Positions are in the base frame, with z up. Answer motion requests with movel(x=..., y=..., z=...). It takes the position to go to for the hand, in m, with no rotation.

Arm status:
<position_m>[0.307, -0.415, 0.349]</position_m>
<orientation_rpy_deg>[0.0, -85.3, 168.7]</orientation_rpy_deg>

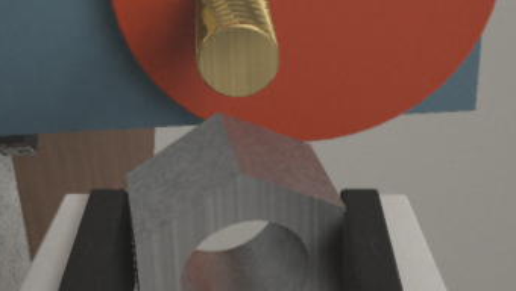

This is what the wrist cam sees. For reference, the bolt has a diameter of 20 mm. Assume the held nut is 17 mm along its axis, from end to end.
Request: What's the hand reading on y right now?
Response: -0.415 m

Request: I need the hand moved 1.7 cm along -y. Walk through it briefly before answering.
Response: Now at [0.307, -0.415, 0.349]
Move by [0.000, -0.017, 0.000]
x: 0.307 + 0.000 = 0.307
y: -0.415 - 0.017 = -0.432
z: 0.349 + 0.000 = 0.349
Answer: movel(x=0.307, y=-0.432, z=0.349)
